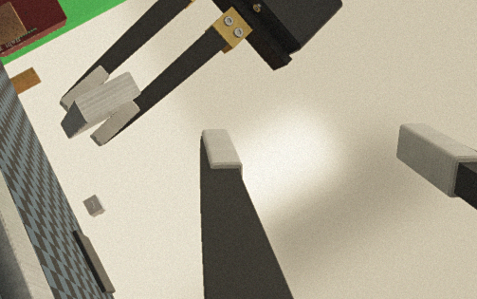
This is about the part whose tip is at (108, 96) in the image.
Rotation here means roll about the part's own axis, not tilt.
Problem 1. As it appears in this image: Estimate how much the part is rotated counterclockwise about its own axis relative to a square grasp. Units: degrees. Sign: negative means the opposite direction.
-13
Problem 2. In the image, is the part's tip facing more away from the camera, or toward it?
Toward
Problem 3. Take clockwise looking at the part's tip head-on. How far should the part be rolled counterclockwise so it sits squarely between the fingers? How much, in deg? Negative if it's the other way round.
+13
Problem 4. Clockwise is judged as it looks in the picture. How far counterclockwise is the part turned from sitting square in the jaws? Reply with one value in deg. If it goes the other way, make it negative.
-13
